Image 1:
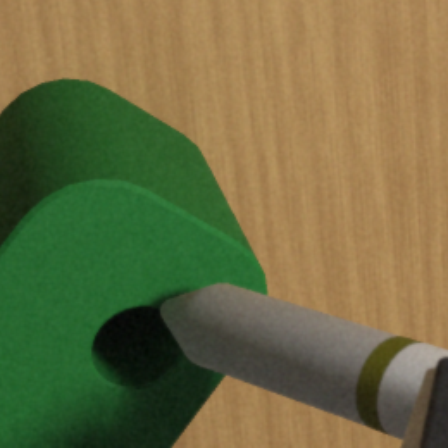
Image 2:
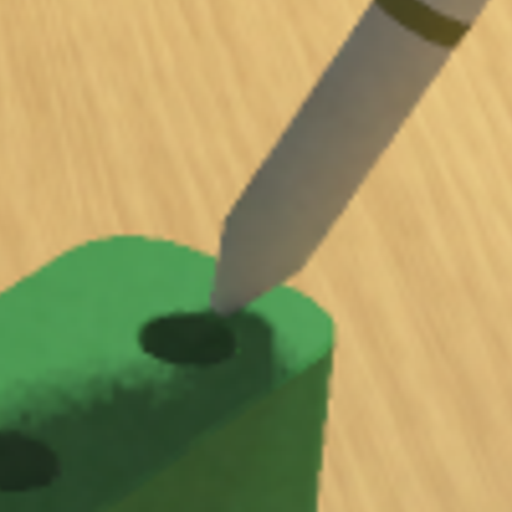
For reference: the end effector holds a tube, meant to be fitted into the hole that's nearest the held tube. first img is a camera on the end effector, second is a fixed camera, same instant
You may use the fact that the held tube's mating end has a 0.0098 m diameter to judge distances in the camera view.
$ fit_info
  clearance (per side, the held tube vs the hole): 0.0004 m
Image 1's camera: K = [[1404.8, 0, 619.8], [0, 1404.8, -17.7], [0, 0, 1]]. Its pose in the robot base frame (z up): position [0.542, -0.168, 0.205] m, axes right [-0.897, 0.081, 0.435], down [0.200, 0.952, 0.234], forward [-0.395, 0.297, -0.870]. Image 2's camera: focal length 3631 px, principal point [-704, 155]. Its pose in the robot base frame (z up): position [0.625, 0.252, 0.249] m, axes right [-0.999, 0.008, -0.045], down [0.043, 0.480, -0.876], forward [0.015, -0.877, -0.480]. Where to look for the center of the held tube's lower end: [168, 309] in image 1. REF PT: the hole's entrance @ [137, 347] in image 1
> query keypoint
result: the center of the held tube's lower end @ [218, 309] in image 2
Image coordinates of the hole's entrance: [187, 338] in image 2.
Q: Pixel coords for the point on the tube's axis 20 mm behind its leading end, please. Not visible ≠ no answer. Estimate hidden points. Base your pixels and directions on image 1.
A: [277, 345]
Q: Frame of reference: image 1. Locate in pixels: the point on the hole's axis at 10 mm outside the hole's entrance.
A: [149, 387]
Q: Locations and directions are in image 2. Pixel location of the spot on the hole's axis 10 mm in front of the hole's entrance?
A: [193, 257]
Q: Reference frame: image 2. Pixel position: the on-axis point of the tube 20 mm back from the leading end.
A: [321, 160]
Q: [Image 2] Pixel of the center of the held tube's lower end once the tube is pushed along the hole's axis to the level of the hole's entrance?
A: [218, 315]
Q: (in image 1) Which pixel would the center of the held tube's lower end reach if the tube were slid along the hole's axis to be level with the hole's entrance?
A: [167, 306]
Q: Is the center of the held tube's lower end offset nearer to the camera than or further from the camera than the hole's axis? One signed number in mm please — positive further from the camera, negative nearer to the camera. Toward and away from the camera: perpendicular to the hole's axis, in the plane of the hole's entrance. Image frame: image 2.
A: 5.3
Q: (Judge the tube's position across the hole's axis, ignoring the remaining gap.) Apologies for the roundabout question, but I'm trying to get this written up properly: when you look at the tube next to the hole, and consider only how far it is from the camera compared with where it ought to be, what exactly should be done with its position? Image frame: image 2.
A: Move it closer to the camera
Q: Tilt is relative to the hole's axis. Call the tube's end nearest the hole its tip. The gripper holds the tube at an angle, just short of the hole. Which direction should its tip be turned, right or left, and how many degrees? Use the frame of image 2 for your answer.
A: Right, 27 degrees
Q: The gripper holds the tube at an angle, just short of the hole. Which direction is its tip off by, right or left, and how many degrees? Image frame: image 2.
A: Left, 27 degrees
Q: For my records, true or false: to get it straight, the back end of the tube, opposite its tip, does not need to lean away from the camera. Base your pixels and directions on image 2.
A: True
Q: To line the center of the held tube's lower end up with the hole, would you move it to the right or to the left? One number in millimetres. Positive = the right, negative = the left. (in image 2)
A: -3.1
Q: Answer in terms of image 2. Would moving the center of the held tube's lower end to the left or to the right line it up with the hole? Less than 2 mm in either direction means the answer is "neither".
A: left
